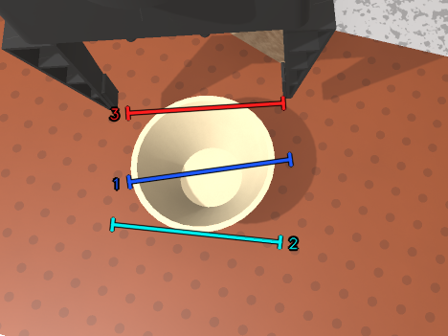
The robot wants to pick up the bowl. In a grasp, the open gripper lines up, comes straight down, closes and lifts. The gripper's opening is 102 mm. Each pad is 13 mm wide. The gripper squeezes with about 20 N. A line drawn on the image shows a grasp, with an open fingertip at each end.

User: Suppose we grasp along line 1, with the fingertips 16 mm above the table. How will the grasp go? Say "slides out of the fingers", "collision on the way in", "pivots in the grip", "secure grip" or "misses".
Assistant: secure grip
